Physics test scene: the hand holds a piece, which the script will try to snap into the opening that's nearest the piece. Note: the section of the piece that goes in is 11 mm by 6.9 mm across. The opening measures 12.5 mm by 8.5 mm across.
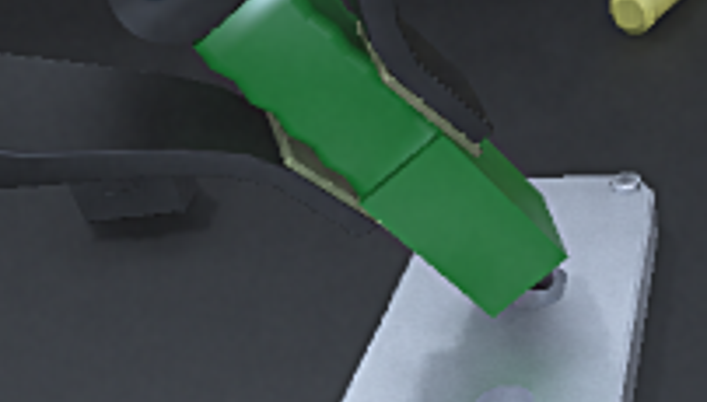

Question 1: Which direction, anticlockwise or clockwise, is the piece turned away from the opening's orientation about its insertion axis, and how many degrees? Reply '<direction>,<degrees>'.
anticlockwise,20.2
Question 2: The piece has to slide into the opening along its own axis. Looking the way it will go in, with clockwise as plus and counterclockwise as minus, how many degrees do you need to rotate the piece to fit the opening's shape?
+20.2°
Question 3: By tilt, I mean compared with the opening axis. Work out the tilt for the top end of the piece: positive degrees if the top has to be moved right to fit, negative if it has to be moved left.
+31.0°
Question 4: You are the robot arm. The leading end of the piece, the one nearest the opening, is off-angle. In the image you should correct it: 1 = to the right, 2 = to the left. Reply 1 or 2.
2
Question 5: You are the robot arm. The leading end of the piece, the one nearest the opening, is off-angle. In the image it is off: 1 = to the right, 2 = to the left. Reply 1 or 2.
1
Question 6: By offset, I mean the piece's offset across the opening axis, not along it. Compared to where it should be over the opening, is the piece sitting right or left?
right
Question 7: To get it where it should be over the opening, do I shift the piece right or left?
left
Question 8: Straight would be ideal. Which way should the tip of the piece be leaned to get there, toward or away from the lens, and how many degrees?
Toward the lens, 5.1°
